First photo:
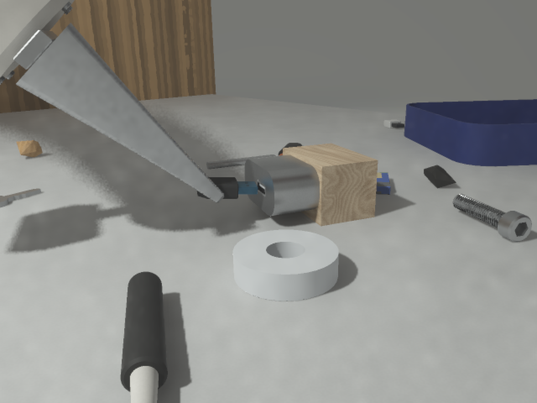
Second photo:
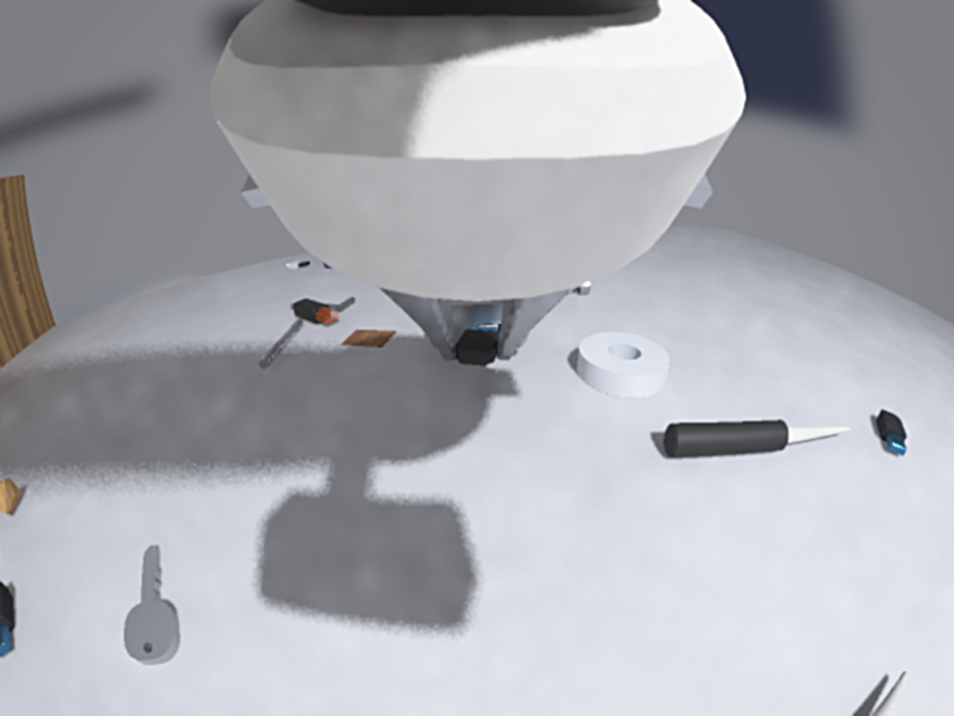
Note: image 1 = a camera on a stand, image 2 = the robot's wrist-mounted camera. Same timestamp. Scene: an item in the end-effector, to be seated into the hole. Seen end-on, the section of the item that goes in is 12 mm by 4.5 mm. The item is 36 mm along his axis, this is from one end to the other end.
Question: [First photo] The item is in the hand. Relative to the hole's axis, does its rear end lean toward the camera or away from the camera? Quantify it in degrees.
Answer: 8.6° away
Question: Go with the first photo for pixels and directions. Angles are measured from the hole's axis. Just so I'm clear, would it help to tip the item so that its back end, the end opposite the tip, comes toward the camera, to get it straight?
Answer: Yes
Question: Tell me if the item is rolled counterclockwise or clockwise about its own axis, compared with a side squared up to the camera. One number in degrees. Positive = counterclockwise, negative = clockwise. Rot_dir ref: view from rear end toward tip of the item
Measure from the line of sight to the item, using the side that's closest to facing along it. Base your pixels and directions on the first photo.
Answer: -18.0
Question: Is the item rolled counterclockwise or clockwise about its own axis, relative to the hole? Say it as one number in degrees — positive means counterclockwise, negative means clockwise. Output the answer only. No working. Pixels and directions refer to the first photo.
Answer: -2.0
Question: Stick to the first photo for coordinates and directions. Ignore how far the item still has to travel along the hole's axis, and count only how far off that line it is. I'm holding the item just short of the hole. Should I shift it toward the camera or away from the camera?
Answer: I should shift it toward the camera.
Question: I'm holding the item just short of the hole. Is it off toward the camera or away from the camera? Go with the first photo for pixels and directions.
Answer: It's off away from the camera.
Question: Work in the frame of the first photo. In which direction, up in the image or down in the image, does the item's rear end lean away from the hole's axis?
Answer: up
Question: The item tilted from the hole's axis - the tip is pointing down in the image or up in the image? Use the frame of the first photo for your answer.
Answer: down
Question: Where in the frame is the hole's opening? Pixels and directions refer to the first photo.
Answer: [261, 188]
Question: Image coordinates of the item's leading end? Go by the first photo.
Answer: [256, 187]
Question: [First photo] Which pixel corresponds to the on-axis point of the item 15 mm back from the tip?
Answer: [231, 187]
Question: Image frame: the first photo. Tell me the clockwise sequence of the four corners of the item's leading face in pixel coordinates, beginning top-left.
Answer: [254, 181], [258, 187], [257, 194], [254, 188]
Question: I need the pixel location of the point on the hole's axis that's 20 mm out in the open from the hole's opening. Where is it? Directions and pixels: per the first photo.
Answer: [229, 192]
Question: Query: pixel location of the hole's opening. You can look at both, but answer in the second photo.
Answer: [488, 328]
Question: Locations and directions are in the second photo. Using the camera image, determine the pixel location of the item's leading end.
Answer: [486, 330]
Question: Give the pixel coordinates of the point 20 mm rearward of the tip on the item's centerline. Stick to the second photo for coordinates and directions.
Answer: [479, 344]
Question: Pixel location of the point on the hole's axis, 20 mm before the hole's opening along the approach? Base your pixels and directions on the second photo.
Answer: [490, 345]
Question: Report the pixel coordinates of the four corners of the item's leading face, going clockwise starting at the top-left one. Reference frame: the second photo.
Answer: [474, 325], [497, 326], [497, 335], [474, 333]
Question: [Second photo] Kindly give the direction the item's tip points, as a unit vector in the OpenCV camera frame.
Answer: [0.18, -0.40, 0.90]
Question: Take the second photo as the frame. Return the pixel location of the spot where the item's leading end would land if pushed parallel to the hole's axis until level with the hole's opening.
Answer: [485, 328]
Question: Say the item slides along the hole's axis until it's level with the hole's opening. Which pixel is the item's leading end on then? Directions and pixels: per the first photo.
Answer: [260, 187]
